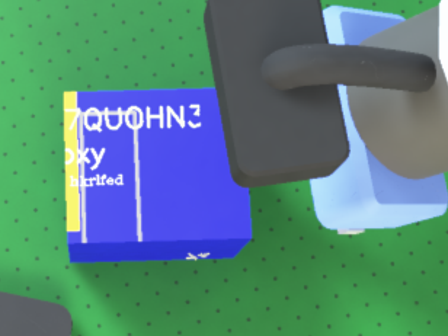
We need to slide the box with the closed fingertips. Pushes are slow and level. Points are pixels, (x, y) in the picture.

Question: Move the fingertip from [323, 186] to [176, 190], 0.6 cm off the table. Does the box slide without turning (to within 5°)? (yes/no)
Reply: yes
